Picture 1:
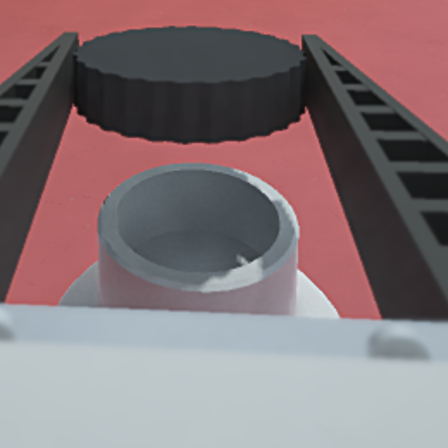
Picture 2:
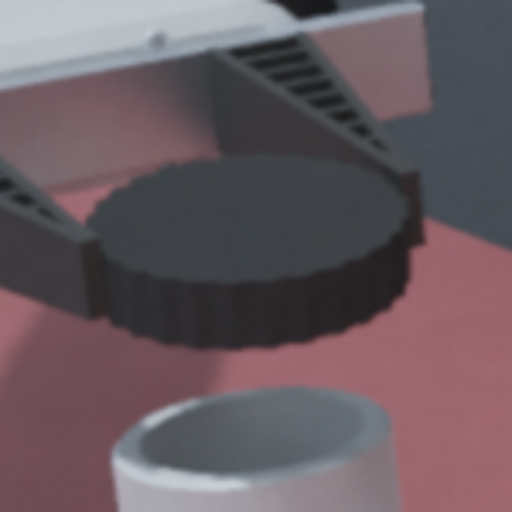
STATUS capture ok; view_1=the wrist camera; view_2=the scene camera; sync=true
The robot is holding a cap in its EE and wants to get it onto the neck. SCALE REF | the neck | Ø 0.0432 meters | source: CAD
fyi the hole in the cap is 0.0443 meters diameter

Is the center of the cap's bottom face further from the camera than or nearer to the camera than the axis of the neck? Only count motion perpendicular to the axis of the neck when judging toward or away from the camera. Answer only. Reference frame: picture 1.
Further
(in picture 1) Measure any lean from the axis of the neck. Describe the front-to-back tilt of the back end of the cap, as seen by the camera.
Leaning away from the camera
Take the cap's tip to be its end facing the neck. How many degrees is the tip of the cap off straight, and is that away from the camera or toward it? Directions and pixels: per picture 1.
8.1°, toward the camera
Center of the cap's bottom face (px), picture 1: x=188, y=100
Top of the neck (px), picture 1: x=196, y=214
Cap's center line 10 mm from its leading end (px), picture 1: x=188, y=54
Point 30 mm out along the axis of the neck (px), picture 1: x=196, y=85
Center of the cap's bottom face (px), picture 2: x=251, y=281
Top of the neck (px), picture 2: x=252, y=432
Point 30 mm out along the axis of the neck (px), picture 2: x=230, y=249
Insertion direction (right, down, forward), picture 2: [0.06, 0.95, 0.29]
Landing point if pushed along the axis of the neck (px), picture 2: x=270, y=435
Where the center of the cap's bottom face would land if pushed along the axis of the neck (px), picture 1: x=188, y=206
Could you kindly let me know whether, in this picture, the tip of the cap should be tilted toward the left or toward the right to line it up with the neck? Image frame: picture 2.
The tip should be tilted toward the right.
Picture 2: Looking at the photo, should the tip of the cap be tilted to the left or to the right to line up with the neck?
To the right.
